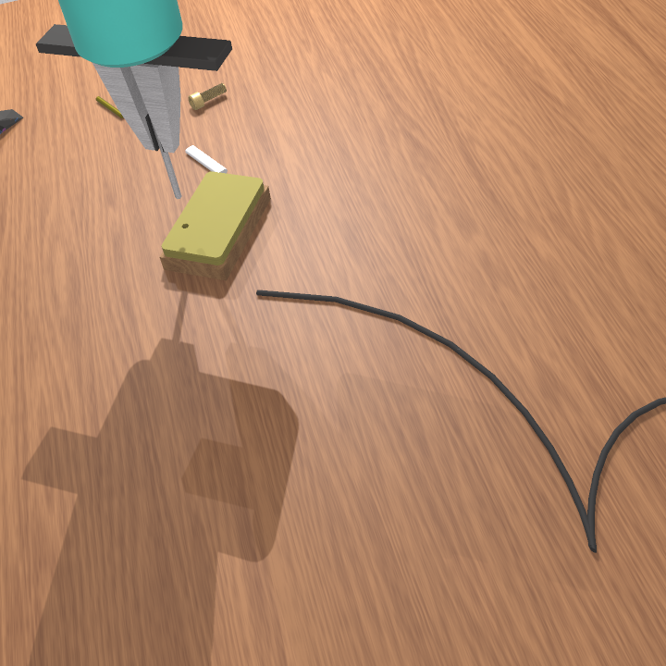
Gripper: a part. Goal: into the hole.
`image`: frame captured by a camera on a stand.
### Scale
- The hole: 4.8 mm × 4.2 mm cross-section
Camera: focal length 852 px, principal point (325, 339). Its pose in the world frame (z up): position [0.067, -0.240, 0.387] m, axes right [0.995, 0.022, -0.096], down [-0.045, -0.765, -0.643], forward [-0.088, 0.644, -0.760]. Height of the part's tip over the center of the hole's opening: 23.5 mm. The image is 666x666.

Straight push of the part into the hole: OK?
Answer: Not yet. Move the part 1.2 mm left and 0.7 mm closer to the camera. Then slide it straight in.
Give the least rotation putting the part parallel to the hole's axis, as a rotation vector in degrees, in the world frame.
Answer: [-1, 0, 0]
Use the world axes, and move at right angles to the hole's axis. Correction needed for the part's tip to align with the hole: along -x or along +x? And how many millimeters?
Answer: 0.9 mm -x
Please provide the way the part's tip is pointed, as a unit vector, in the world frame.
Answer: [0.01, 0.02, -1.00]
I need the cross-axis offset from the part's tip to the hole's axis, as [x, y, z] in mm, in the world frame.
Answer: [-0.9, -1.0, 0.0]
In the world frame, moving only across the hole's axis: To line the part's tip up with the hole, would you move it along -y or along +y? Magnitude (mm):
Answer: 1.0 mm -y
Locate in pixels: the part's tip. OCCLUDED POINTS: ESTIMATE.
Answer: (178, 197)
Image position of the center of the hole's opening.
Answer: (185, 225)
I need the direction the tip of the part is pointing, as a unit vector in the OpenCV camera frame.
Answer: [0.10, 0.63, 0.77]
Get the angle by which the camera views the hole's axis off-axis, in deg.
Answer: 50
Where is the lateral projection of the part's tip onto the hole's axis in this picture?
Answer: (177, 198)
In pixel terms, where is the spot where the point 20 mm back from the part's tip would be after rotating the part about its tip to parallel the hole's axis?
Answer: (171, 172)
